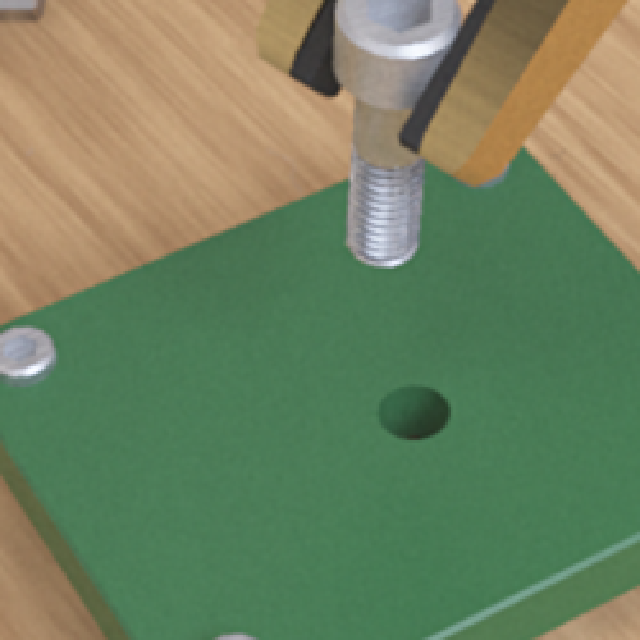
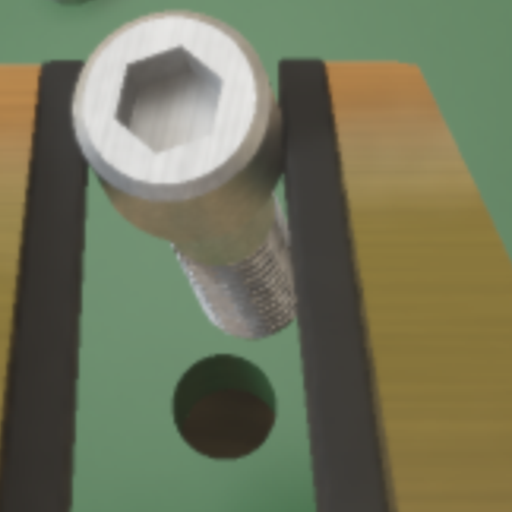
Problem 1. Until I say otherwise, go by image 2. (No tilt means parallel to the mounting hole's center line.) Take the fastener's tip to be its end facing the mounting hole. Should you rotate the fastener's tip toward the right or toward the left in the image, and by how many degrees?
Toward the left, 5°

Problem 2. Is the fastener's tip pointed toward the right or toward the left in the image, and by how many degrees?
Toward the right, 5°

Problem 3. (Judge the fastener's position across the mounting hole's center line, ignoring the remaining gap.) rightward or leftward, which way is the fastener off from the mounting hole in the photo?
rightward
